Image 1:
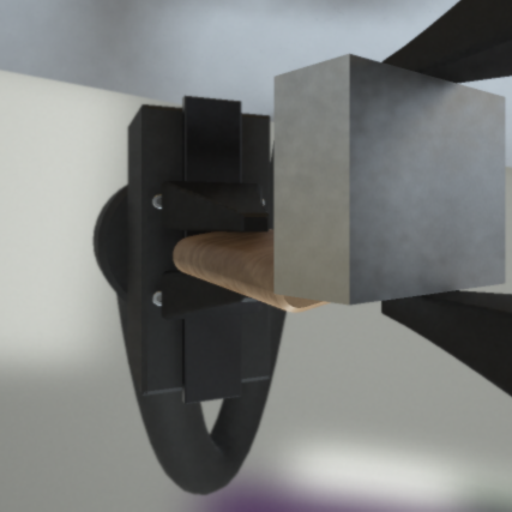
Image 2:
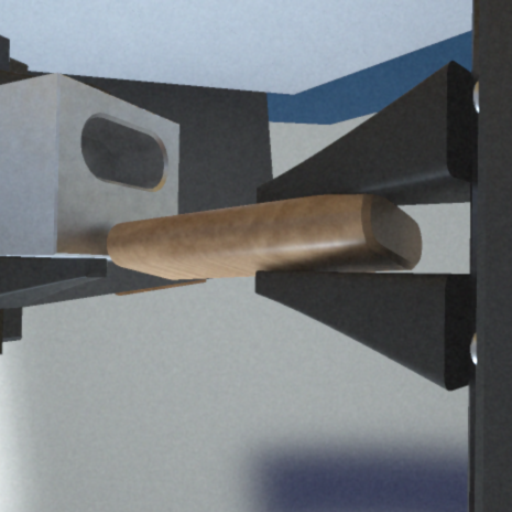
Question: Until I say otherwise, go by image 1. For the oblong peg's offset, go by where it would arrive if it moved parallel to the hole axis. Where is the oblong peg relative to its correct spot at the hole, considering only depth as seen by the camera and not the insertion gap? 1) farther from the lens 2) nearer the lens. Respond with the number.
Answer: 2

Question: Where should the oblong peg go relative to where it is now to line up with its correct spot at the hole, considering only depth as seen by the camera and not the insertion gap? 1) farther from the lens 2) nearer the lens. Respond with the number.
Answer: 1

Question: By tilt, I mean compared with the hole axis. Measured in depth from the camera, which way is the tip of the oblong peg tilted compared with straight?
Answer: Toward the camera

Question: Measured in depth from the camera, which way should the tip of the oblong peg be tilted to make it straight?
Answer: Away from the camera

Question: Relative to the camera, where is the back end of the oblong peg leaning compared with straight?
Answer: Away from the camera

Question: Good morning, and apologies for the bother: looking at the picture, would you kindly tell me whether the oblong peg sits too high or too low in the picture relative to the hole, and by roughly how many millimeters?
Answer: Too low, by 27 mm

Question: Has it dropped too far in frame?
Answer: Yes

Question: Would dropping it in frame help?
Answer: No

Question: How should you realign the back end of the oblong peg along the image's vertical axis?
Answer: Tilt it down

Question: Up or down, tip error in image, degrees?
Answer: Down 3°

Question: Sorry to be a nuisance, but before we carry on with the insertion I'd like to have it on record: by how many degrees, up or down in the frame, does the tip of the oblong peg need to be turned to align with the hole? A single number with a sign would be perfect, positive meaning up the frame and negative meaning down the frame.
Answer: +3°
